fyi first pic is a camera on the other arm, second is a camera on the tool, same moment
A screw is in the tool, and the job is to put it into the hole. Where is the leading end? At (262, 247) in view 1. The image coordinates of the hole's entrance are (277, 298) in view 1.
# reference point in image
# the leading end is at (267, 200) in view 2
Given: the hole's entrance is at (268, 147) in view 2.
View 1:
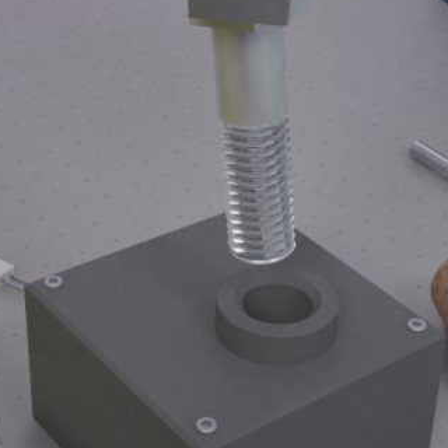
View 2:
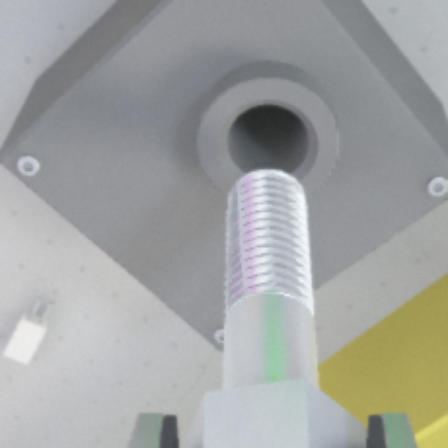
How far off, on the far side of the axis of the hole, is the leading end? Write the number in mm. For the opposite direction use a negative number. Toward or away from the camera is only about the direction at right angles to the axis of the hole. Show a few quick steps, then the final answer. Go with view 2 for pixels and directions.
View 2: leading end at (267, 200), hole at (268, 147)
View 1: leading end at (262, 247), hole at (277, 298)
Let g be the gap along the axis, d the offset away from view 2's camera, and s the offset to the right in view 2
s ≈ -0.1 mm
In view 2 it looks 10.4 mm out along the axis: 0.45 g + 0.89 d = 10.4
In view 1 it looks 11.6 mm out along the axis: 0.81 g + 0.01 d - 0.58 s = 11.6
Solving: g = 14.2 mm, d = 4.5 mm
Answer: 4.5

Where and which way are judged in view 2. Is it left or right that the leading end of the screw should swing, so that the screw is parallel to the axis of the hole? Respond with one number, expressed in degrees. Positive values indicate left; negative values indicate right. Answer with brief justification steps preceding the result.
Leading end at (267, 200)
50 mm back along its center line: (270, 384)
If it were straight, that would be at (265, 361)
The difference has a component of 5.3 px right
At about 6.28 px/mm, that's 5.3 / 6.28 = 0.8 mm
Its rear end leans asin(0.8 / 50) = 1° that way, so its leading end points left
Answer: -1
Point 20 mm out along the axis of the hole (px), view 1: (282, 228)
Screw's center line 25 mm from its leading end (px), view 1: (255, 155)
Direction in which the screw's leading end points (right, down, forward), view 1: [0.04, 0.84, 0.54]
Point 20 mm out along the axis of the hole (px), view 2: (267, 195)
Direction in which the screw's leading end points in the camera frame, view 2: [-0.02, -0.71, 0.70]
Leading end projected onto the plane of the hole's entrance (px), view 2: (267, 166)
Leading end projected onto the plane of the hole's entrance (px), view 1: (259, 296)

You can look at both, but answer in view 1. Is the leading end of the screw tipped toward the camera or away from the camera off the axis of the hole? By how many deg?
1° away
